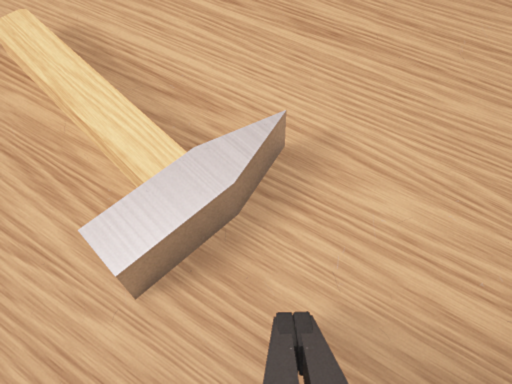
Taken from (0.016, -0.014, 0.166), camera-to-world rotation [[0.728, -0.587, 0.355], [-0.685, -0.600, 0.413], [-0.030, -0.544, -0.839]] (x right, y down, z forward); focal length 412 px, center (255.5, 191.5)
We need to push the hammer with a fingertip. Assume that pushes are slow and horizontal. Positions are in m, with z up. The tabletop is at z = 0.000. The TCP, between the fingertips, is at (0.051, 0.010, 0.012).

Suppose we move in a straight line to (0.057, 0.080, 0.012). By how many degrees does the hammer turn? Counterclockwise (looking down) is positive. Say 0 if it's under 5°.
0

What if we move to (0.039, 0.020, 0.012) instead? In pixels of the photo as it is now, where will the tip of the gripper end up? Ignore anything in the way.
(250, 327)

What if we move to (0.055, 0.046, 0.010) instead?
(235, 254)

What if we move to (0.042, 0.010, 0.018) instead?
(276, 337)
